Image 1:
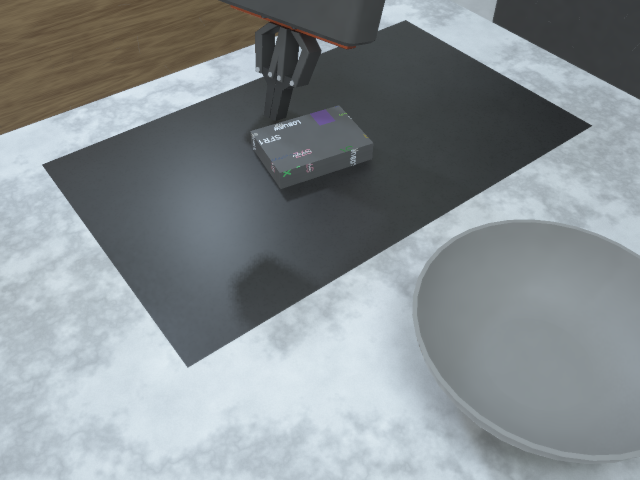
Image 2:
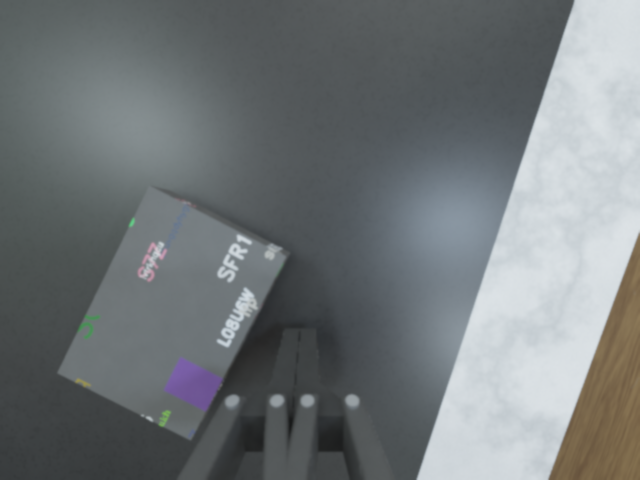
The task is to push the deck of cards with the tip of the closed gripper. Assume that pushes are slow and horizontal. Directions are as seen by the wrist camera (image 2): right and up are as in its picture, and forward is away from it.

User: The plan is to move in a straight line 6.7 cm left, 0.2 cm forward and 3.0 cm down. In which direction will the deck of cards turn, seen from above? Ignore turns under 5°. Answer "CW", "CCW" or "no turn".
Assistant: CW

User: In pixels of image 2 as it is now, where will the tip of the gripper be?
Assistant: (160, 406)

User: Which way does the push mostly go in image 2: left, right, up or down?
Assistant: left

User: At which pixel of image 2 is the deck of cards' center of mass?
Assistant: (180, 309)

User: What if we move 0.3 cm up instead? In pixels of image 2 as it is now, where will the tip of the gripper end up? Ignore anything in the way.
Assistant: (300, 337)
